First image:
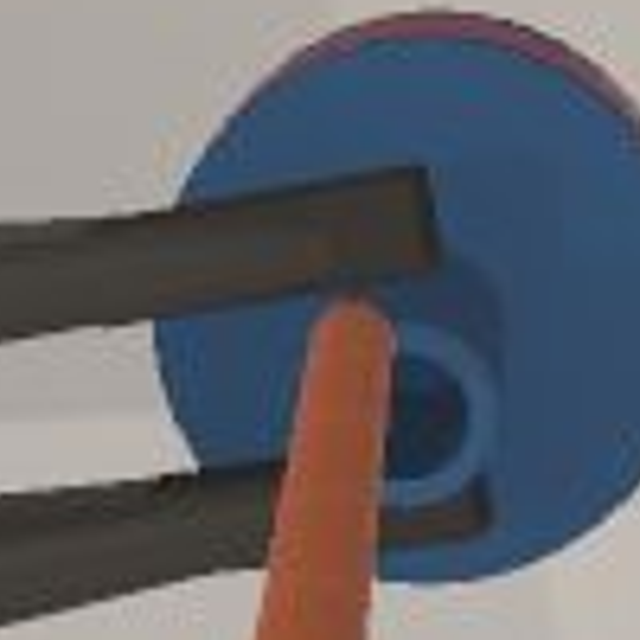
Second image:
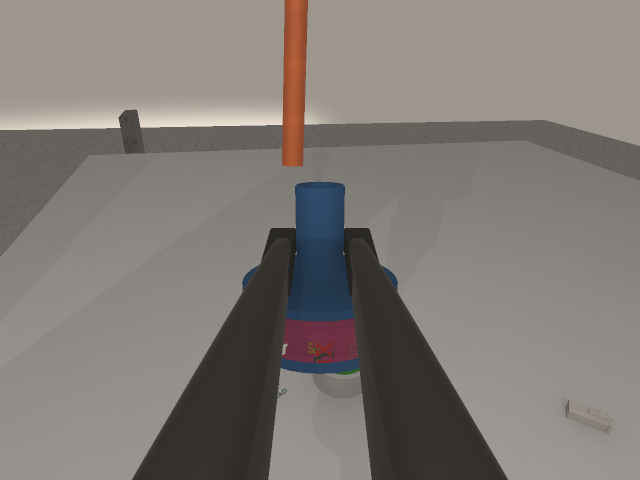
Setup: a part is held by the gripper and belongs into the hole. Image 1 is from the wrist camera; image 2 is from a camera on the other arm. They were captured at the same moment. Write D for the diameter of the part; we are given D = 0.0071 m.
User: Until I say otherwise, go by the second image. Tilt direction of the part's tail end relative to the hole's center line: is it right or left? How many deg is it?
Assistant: right, 2°
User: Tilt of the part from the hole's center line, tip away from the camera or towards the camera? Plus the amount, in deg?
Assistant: towards, 2°
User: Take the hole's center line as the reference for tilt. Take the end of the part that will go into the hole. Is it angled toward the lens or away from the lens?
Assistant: Toward the lens
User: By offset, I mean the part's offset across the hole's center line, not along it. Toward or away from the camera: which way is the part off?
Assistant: Toward the camera
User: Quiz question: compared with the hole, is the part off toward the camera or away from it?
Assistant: Toward it
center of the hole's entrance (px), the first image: (404,417)
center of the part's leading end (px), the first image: (352,342)
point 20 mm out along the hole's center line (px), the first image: (390,484)
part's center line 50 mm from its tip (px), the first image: (323,549)
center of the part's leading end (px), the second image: (292,165)
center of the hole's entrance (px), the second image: (320,184)
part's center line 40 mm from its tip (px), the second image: (295,34)
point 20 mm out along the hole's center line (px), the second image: (320,124)
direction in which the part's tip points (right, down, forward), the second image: [-0.04, 0.97, 0.25]
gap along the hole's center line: 6.7 mm
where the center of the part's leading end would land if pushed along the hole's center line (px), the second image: (292,185)
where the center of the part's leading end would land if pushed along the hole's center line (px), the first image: (358,323)
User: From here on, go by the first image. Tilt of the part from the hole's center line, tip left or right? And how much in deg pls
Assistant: left, 3°
